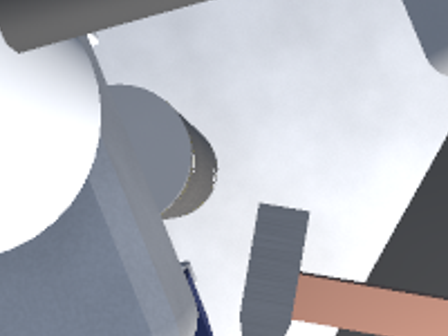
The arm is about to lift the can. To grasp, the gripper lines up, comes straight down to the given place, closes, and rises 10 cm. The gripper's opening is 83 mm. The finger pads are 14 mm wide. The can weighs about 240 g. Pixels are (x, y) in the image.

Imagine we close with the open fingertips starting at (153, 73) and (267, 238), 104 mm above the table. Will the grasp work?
No
